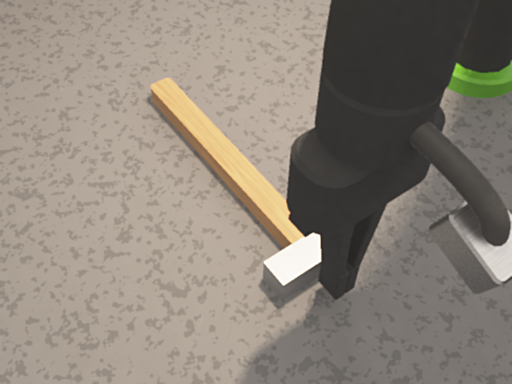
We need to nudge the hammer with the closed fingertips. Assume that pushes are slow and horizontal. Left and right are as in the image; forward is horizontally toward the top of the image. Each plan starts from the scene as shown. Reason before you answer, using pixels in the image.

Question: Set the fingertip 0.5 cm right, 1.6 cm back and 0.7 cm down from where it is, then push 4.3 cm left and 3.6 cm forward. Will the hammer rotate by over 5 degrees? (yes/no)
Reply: Center of mass: [298, 242]
Path: [343, 307] to [283, 265]
Looking along the push, its line passes 2.1 cm left of the center of mass.
Pushing on the left turns it clockwise.
Answer: yes

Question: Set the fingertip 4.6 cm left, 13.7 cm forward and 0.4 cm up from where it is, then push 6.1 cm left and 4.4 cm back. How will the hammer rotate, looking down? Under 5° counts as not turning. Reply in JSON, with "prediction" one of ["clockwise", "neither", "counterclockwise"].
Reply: Center of mass: [298, 242]
Path: [271, 143] to [198, 182]
Looking along the push, its line passes 9.3 cm right of the center of mass.
Pushing on the right turns it counterclockwise.
Answer: {"prediction": "counterclockwise"}

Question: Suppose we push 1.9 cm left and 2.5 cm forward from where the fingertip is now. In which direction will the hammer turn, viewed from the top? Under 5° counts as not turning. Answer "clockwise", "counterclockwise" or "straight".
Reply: Center of mass: [298, 242]
Path: [336, 284] to [309, 254]
The line of the push goes through the center of mass.
That leaves almost no lever to turn it.
Answer: straight

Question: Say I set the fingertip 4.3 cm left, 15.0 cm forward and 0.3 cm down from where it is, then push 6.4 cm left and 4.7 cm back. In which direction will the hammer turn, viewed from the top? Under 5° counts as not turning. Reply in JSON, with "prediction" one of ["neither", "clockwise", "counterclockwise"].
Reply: Center of mass: [298, 242]
Path: [274, 137] to [199, 177]
Looking along the push, its line passes 10.2 cm right of the center of mass.
Pushing on the right turns it counterclockwise.
Answer: {"prediction": "counterclockwise"}

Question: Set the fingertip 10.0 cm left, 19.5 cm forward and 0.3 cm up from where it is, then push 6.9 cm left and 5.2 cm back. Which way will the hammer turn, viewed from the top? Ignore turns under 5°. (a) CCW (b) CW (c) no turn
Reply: Center of mass: [298, 242]
Path: [212, 96] to [131, 136]
Looking along the push, its line passes 17.1 cm right of the center of mass.
Pushing on the right turns it counterclockwise.
Answer: a

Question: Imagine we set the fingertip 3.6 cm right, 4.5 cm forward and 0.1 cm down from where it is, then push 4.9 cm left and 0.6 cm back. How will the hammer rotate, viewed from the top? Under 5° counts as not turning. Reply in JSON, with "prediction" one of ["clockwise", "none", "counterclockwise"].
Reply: Center of mass: [298, 242]
Path: [377, 234] to [315, 241]
The line of the push goes through the center of mass.
The fingertip meets that side 45° from head-on, so it slides along it, and the force ends up right of the center of mass.
That turns it counterclockwise.
Answer: {"prediction": "counterclockwise"}
